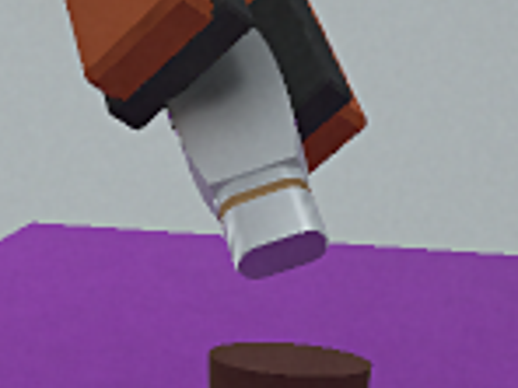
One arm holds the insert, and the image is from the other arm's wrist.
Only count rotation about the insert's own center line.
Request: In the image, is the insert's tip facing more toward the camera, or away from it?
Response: Toward
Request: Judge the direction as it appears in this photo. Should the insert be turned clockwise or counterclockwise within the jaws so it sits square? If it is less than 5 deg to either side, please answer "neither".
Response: Counterclockwise
